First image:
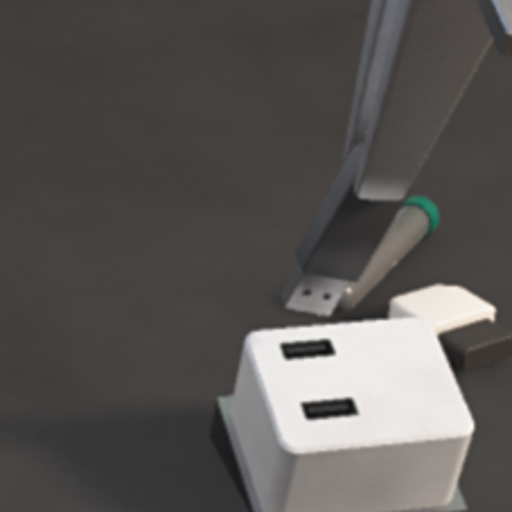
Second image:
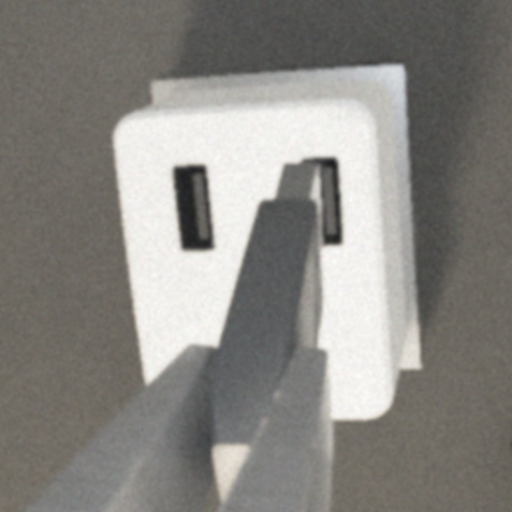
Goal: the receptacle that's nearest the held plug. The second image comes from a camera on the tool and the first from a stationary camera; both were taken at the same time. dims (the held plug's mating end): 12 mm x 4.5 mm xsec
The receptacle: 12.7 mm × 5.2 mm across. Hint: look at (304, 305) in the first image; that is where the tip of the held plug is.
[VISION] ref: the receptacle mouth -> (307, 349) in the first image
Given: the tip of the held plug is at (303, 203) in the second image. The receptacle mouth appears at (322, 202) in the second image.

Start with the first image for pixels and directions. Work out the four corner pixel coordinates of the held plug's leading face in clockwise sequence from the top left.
(280, 295), (325, 303), (329, 316), (284, 308)
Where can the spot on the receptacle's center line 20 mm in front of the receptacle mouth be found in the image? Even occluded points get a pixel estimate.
(321, 290)
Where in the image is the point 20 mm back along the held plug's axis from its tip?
(340, 242)
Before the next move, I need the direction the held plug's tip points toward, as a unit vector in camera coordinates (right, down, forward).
[-0.40, 0.79, 0.46]
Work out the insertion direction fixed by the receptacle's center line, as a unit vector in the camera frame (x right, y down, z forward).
[-0.14, 0.79, 0.60]
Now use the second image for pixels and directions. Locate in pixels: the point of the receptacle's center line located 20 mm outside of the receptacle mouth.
(295, 238)
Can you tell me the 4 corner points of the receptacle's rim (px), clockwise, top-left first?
(300, 158), (337, 157), (343, 245), (307, 246)
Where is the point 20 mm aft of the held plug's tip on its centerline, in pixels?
(283, 292)
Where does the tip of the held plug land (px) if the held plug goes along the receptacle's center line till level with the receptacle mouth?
(322, 180)
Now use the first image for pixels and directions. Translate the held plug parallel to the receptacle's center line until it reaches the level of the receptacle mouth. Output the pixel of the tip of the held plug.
(294, 349)
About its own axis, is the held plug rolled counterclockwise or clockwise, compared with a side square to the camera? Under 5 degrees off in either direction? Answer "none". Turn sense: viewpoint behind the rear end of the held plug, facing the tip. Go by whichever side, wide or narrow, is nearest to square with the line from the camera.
Counterclockwise
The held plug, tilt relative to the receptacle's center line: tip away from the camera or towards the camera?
Towards
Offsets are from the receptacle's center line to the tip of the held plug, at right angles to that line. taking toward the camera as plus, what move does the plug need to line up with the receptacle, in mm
-1 mm
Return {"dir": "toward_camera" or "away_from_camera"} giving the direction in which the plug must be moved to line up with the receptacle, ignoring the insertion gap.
{"dir": "away_from_camera"}
